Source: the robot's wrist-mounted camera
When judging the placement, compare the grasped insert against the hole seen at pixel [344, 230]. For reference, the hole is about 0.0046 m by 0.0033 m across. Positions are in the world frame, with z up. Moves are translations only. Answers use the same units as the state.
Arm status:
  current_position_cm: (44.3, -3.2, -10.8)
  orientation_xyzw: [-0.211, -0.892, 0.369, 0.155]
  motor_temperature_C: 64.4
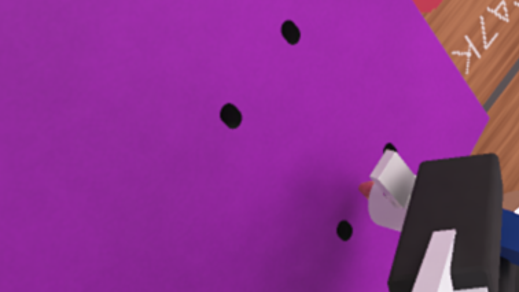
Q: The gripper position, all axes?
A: (44.3, -3.2, -10.8)
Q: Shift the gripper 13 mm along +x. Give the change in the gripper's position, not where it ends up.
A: (1.3, 0.0, 0.0)
